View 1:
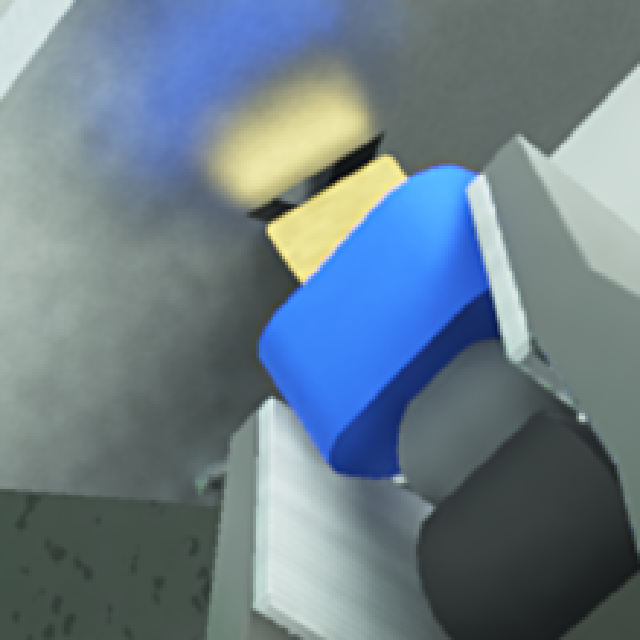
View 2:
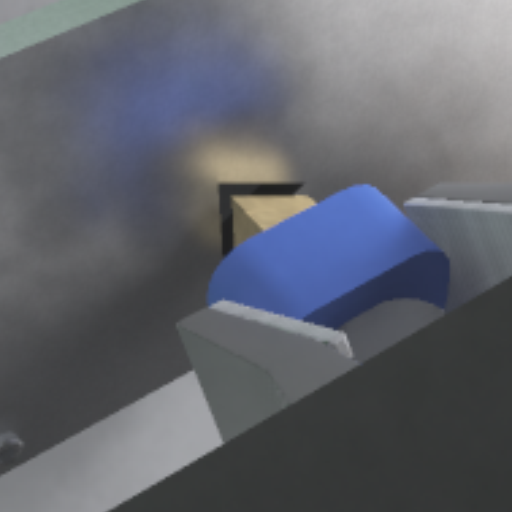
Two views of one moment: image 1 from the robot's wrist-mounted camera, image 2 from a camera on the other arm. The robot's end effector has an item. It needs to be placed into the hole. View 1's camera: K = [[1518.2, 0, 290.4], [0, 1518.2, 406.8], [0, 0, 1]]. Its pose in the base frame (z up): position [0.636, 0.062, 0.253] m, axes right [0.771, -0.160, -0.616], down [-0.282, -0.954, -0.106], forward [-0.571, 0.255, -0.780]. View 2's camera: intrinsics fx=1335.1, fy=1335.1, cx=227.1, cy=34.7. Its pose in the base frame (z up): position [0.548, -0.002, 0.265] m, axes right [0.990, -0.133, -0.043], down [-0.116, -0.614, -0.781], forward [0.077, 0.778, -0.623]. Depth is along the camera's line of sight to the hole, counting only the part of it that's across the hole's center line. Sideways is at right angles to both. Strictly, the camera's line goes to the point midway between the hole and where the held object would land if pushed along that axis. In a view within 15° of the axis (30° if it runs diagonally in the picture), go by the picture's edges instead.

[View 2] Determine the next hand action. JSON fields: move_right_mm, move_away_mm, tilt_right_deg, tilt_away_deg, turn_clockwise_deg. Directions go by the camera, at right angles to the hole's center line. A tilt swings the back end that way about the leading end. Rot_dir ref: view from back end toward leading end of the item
{"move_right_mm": 0.0, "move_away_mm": 0.0, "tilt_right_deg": 0, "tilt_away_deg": 0, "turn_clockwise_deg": 0}
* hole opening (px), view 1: [324, 199]
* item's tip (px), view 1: [333, 212]
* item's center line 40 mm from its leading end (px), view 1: [570, 543]
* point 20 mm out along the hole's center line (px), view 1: [433, 351]
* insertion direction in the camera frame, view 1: [-0.47, -0.74, 0.47]
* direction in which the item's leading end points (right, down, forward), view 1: [-0.47, -0.74, 0.47]
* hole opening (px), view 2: [249, 211]
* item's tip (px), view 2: [257, 219]
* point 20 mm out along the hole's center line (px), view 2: [343, 311]
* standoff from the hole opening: 2 mm
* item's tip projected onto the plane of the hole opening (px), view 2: [249, 211]
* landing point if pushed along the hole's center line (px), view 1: [324, 199]
